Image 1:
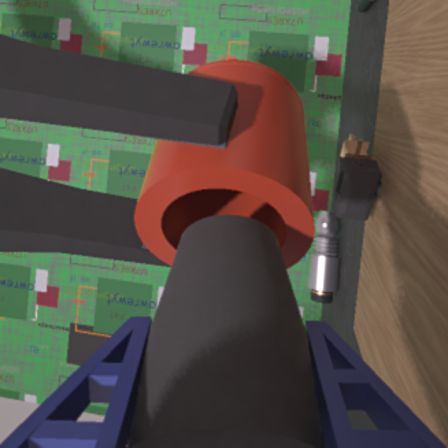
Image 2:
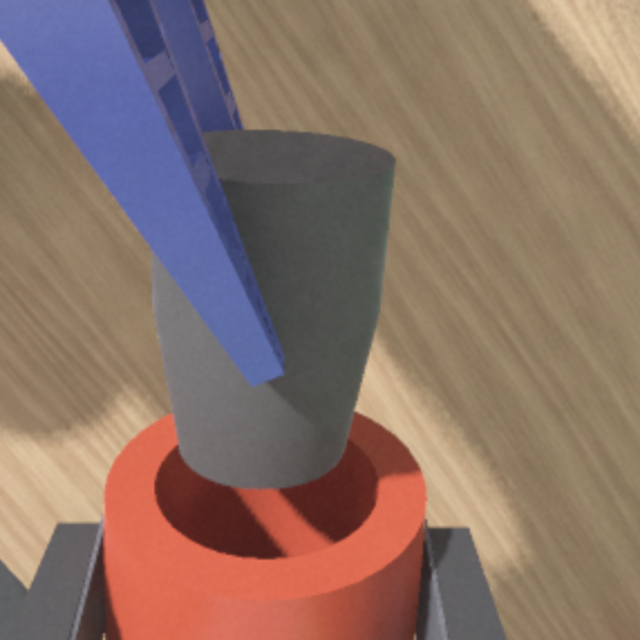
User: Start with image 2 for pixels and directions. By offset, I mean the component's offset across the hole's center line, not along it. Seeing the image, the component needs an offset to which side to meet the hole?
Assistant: The right

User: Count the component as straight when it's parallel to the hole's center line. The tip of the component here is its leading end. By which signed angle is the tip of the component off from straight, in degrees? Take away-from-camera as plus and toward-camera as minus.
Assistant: -3.7°

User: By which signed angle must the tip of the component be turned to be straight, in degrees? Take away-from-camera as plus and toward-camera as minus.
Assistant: +3.7°

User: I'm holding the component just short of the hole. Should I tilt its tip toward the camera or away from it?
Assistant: Away from the camera.

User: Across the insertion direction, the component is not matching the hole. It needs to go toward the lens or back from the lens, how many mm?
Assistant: Toward the lens, 1.8 mm.

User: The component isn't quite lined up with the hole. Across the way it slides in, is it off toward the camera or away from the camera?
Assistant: away
